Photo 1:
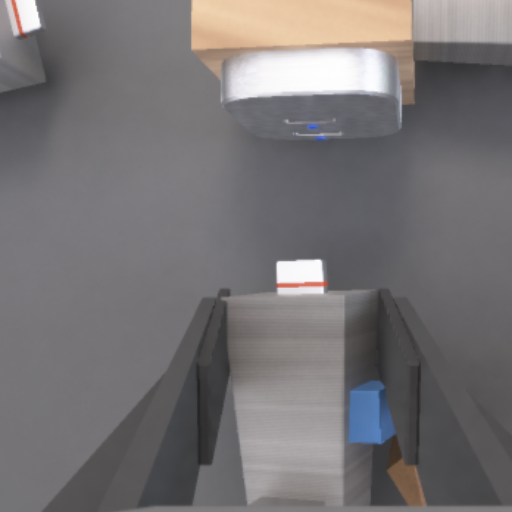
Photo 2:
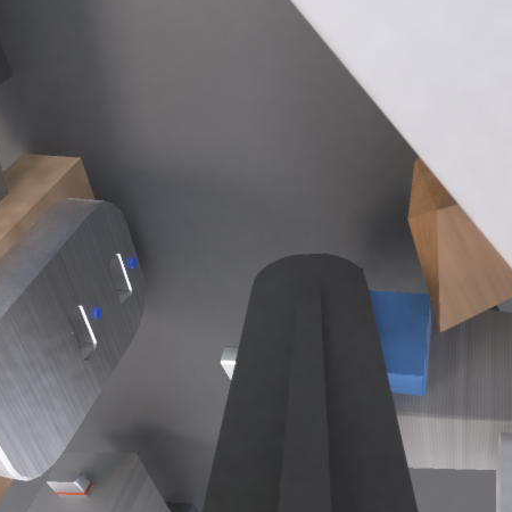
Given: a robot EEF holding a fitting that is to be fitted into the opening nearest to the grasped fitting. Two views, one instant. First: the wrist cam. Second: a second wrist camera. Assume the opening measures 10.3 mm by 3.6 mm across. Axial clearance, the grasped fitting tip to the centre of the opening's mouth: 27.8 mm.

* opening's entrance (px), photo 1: (309, 121)
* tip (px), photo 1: (301, 260)
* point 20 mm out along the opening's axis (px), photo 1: (309, 221)
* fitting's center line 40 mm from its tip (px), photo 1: (309, 471)
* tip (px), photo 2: (230, 366)
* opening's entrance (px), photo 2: (83, 333)
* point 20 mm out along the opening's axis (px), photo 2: (187, 348)
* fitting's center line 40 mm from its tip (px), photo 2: (478, 389)
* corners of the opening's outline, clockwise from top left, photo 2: (80, 305), (96, 345), (86, 360), (68, 320)
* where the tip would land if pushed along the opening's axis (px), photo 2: (81, 344)
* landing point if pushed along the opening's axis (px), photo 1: (300, 120)
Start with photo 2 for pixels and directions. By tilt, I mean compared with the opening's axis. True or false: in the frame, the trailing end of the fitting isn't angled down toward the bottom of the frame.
True
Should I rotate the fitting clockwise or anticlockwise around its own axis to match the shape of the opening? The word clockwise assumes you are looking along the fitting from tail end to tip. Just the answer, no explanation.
clockwise
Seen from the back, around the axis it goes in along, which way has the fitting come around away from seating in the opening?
Counterclockwise
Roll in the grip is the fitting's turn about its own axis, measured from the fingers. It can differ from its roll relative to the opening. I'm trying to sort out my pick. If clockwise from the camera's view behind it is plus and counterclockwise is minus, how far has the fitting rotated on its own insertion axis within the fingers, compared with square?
-23°
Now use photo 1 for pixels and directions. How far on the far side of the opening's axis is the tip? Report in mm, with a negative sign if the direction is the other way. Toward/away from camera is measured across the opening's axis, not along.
-1
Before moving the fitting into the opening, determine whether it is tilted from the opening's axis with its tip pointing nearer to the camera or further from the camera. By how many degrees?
nearer, 2°
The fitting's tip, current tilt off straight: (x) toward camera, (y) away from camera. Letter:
x
